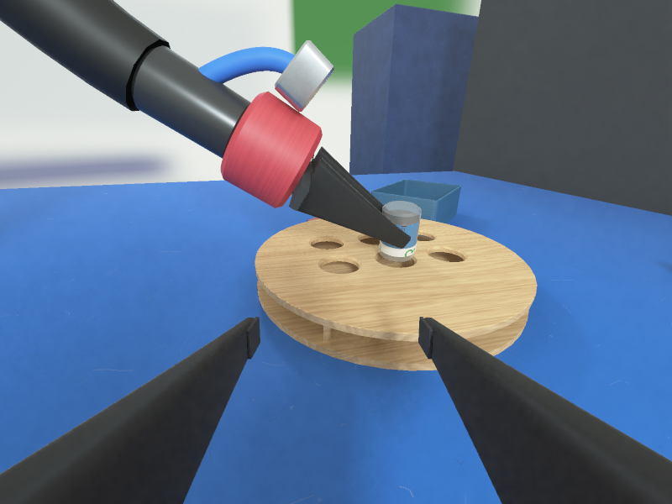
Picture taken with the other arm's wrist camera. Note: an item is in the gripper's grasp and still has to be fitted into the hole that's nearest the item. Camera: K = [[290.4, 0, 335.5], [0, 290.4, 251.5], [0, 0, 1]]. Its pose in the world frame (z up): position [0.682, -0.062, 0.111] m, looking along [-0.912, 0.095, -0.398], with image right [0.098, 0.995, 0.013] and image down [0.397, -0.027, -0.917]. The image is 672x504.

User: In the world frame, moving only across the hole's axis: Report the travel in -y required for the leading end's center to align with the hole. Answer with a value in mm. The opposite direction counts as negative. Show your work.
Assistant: Move right ≈ -0.4 mm, along [0.32, 0.95, 0.00]
Move away from the camera ≈ -2.9 mm, along [-0.95, 0.32, 0.00]
y: -0.4 × 0.95 + -2.9 × 0.32 = -1.3 mm
Answer: 1.3

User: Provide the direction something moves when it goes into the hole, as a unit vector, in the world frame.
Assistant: [0.00, 0.00, -1.00]

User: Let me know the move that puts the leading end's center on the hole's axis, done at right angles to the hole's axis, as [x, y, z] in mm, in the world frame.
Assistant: [2.6, -1.3, 0.0]

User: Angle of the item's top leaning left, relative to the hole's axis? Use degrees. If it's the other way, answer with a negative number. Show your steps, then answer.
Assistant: Leading end at (396, 254)
30 mm back along its center line: (399, 225)
If it were straight, that would be at (399, 223)
The difference has a component of 0.4 px right
At about 1.15 px/mm, that's 0.4 / 1.15 = 0.3 mm
Its top leans asin(0.3 / 30) = 1° that way, so its leading end points left
Answer: -1

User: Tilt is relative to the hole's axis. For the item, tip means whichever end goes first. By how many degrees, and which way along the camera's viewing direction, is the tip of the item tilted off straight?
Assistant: 8° away from the camera

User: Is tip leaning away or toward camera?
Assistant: away
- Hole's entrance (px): (395, 258)
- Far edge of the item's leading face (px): (397, 246)
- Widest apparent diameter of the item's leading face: 31 px
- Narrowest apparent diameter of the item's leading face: 16 px
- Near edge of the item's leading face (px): (395, 262)
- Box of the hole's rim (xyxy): [376, 251, 414, 266]
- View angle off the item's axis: 59°
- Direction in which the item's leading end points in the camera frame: [0.01, 0.86, 0.51]
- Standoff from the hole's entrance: 3.4 mm
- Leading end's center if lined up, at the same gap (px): (395, 255)
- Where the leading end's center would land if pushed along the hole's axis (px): (396, 257)
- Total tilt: 8°
